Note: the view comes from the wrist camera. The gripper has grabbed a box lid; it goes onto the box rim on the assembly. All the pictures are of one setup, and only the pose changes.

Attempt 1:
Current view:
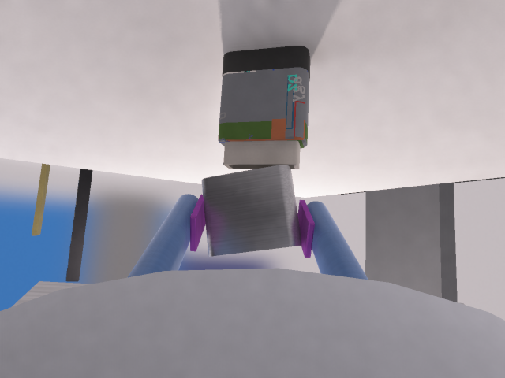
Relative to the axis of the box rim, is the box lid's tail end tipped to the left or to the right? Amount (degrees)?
10° right

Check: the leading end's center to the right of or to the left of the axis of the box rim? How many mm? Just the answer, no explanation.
6.1 mm left

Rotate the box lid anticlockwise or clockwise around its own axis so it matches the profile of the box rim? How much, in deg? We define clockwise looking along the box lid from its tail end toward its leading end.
1° anticlockwise

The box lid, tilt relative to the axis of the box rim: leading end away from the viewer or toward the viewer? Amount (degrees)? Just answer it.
2° away

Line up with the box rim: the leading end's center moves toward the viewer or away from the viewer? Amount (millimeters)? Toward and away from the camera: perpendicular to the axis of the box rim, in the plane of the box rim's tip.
0.5 mm toward

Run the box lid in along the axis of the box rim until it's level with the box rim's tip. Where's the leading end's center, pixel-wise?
x=247, y=166

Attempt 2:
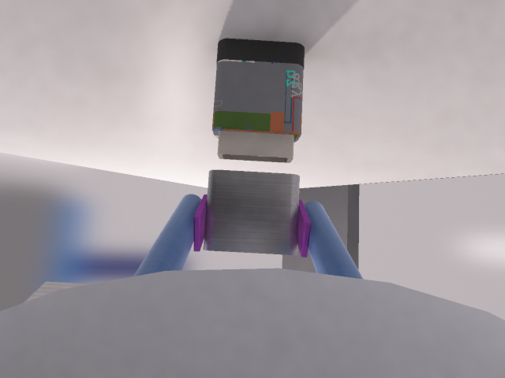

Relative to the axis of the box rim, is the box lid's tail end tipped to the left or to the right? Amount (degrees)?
0°

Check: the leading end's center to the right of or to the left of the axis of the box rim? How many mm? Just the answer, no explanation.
0.0 mm

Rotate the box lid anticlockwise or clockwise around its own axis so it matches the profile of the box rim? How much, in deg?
0°

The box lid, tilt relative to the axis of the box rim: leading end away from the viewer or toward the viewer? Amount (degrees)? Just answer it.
0°

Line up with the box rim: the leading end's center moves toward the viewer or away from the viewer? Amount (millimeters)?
0.0 mm

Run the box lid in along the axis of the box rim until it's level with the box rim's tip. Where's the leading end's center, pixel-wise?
x=255, y=158

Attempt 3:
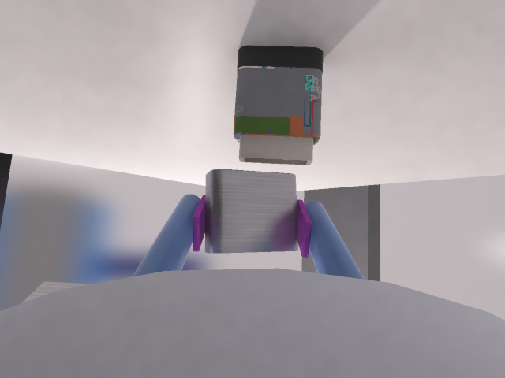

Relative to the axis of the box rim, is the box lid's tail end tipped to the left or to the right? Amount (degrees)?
4° right

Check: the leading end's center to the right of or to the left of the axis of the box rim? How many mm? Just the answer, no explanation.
9.9 mm left

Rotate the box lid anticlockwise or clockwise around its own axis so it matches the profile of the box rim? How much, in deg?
23° anticlockwise

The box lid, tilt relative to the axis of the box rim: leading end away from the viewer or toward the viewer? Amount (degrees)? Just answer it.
1° away

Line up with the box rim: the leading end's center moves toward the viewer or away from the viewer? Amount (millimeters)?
3.6 mm away

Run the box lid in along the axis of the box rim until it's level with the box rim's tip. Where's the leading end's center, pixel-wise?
x=252, y=158

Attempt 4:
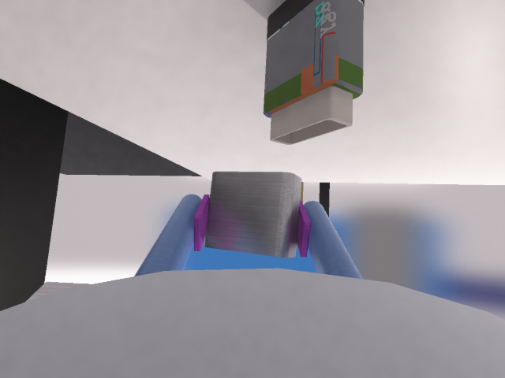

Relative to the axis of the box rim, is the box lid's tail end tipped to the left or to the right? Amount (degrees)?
3° left

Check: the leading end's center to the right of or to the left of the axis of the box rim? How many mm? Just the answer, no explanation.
18.4 mm left

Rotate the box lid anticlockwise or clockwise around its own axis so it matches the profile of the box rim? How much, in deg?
31° anticlockwise

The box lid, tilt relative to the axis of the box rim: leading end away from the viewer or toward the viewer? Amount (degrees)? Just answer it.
0°

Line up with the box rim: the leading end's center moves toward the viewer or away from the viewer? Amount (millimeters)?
26.3 mm toward

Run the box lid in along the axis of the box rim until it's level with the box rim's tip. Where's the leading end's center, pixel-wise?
x=257, y=151

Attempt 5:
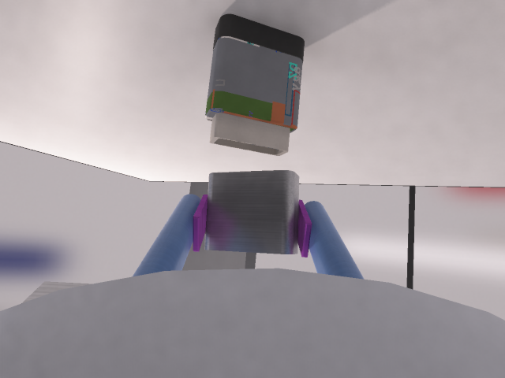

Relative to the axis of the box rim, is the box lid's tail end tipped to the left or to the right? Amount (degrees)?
3° right

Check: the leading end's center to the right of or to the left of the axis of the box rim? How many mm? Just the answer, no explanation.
3.0 mm right

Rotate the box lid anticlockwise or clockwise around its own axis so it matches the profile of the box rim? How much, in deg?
40° clockwise

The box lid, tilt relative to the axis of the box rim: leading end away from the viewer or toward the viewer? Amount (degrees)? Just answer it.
1° away

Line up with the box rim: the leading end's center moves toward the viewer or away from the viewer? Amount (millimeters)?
6.7 mm toward

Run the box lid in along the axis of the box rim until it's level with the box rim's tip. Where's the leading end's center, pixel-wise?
x=255, y=152

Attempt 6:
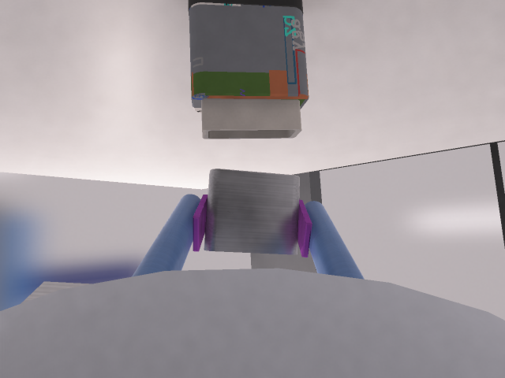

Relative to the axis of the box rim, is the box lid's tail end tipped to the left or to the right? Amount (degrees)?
6° left

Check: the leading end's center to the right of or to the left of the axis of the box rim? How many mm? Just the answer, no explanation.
0.3 mm right

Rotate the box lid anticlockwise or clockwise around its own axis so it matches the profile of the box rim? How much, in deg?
2° anticlockwise

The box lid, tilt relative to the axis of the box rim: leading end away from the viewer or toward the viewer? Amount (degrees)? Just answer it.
1° away

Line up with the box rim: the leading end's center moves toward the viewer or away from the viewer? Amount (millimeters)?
32.3 mm toward

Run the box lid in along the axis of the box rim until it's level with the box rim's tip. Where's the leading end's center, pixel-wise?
x=253, y=156

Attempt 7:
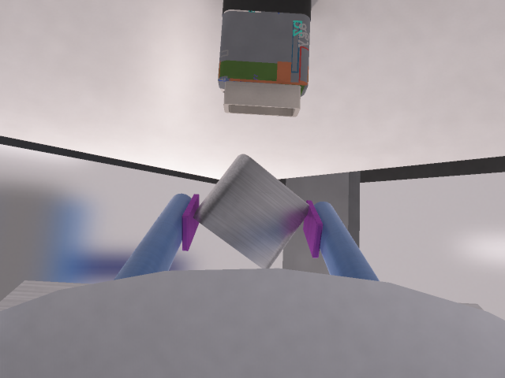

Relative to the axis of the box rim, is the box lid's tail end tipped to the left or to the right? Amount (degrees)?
33° left

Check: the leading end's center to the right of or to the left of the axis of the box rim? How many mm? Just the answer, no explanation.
7.1 mm right

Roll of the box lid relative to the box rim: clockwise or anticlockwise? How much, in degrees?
16° clockwise

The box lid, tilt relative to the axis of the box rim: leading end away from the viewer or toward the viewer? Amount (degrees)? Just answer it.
3° away

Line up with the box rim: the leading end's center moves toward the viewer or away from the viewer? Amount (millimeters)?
4.9 mm toward

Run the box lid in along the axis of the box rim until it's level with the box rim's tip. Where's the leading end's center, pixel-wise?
x=277, y=115

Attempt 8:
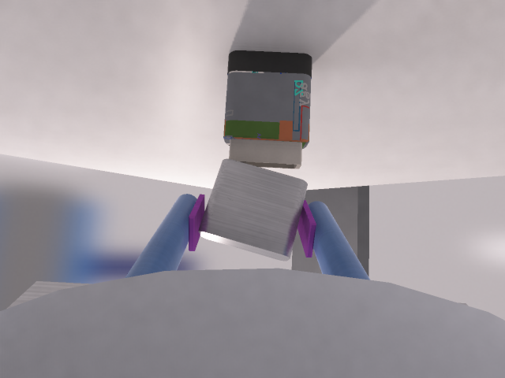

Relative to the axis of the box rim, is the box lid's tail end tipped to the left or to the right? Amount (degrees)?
12° left

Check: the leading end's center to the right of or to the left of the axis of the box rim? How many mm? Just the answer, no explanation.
0.1 mm left

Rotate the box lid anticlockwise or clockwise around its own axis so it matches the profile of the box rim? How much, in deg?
2° anticlockwise

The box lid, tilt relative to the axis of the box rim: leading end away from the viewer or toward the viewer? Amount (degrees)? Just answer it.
12° away

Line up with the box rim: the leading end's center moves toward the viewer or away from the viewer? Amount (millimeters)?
2.6 mm away

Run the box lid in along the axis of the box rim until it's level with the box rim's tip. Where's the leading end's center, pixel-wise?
x=264, y=163
